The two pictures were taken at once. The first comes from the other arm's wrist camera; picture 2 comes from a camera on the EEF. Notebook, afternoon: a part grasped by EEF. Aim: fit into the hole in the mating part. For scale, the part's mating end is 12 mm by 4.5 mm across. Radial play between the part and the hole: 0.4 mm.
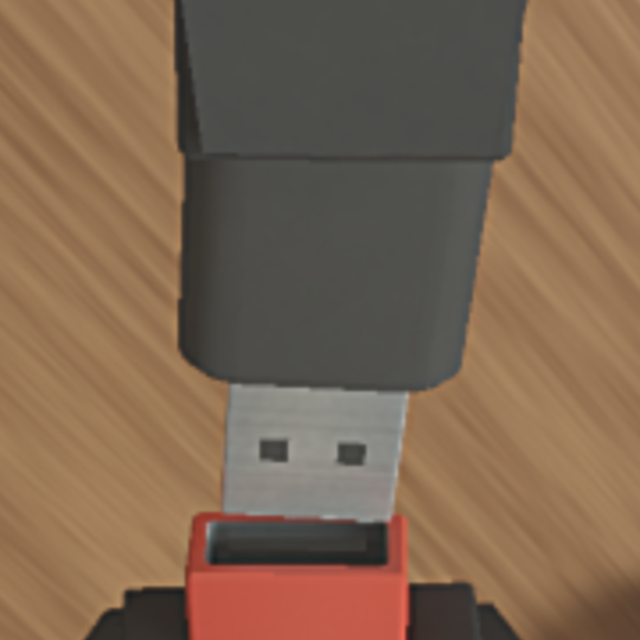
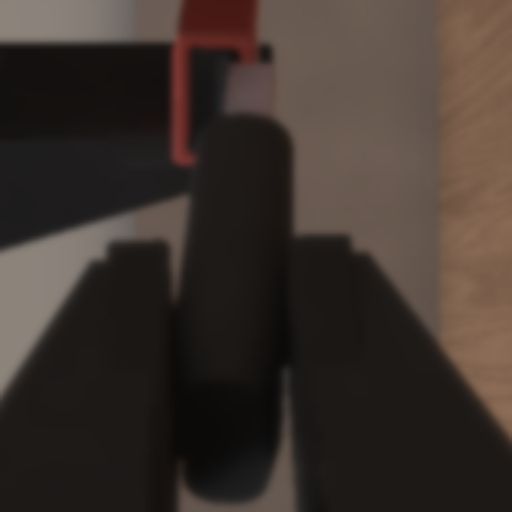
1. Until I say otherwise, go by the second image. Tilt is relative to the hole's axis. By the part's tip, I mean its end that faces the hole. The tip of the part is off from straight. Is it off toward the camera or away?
toward
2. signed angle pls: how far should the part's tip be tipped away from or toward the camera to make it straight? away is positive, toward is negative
+5°
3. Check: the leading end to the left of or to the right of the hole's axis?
right
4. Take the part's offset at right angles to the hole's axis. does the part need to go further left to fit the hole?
yes
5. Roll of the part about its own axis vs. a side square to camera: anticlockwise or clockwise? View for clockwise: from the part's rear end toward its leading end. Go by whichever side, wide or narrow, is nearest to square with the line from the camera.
anticlockwise
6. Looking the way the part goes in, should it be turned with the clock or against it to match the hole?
With it
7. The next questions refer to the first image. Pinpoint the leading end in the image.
[305, 500]
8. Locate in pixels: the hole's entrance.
[297, 542]
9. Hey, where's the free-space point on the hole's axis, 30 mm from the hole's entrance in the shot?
[290, 131]
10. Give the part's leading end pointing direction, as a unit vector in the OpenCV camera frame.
[-0.07, 0.74, 0.67]
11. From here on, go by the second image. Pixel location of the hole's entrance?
[213, 102]
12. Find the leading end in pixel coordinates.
[253, 111]
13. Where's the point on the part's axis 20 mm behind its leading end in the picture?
[241, 246]
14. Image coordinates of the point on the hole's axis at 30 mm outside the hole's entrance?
[191, 288]
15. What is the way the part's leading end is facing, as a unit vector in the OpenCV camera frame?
[0.09, -0.69, 0.72]
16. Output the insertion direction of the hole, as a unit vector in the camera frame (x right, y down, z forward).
[0.08, -0.63, 0.78]
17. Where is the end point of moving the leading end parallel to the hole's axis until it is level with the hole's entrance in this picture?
[254, 108]
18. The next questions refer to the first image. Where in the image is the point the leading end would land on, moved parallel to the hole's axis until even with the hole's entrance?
[305, 508]
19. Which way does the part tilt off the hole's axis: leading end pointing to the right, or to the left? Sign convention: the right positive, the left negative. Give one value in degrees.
-5
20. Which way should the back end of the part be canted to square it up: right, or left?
It should be canted left.
